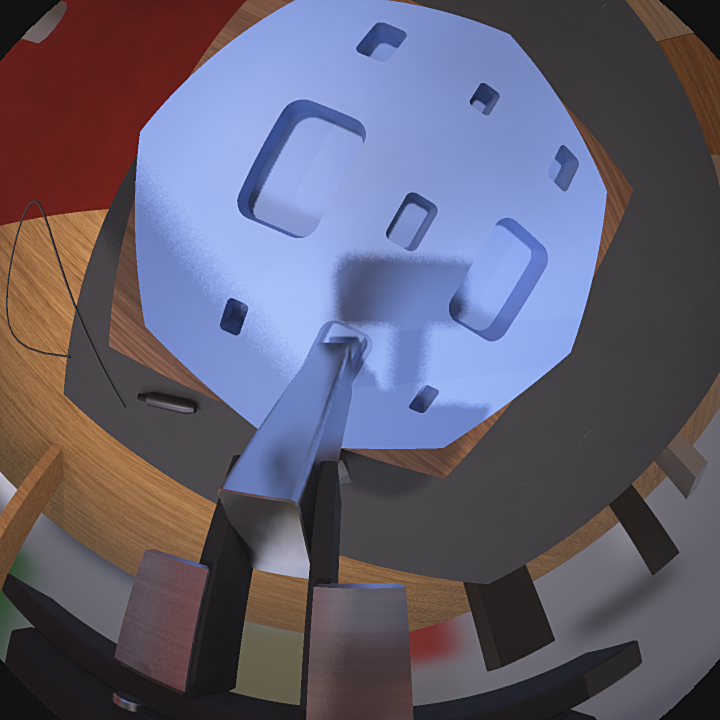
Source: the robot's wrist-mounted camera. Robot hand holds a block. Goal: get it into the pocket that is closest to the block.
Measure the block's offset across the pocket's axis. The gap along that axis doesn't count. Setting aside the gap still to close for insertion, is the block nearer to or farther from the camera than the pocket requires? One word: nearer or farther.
farther

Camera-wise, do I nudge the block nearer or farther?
nearer

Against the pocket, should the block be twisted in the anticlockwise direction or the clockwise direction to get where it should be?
clockwise

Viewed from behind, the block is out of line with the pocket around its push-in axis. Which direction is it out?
Counterclockwise

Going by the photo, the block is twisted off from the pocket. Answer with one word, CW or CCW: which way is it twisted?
CCW

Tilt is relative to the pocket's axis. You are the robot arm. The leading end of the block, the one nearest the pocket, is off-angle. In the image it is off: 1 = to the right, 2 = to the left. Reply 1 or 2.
1

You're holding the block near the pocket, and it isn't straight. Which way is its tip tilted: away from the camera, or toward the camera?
away

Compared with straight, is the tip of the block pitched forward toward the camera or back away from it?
The tip is pitched back away from the camera.

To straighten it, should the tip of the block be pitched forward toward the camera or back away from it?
The tip should be pitched forward toward the camera.
